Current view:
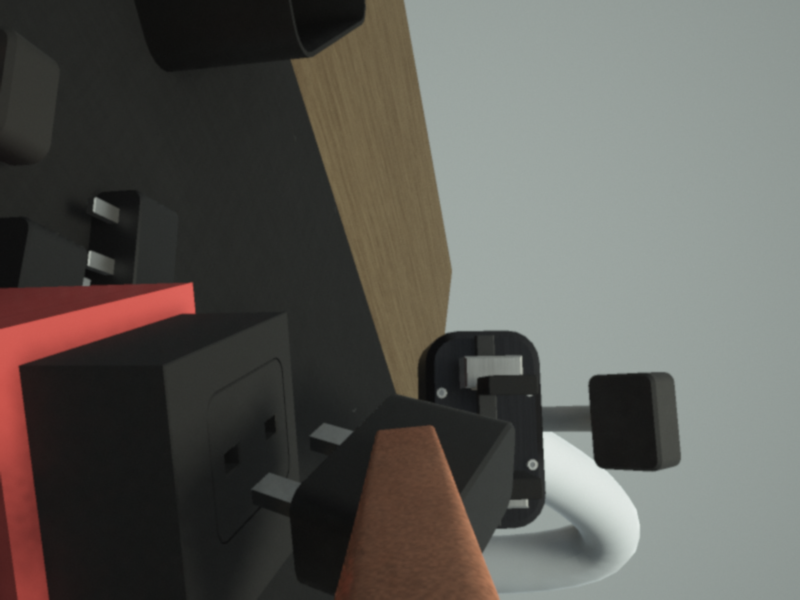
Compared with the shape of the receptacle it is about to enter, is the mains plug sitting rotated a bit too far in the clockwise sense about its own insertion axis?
No
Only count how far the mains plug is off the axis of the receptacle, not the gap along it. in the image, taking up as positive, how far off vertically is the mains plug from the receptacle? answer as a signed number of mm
-4 mm
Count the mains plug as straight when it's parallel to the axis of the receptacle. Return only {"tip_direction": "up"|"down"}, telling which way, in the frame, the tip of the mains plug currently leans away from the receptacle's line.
{"tip_direction": "up"}
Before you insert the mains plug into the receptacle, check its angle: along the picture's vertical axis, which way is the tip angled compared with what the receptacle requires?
Up
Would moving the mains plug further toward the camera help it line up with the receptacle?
No
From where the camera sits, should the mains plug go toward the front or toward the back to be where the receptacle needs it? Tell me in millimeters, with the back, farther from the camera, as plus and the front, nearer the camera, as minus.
+3 mm
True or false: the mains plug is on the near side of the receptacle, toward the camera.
True
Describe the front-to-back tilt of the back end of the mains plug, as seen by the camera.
Leaning toward the camera
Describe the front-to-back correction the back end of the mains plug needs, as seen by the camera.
Leaning away from the camera
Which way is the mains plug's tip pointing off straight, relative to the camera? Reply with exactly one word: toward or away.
away
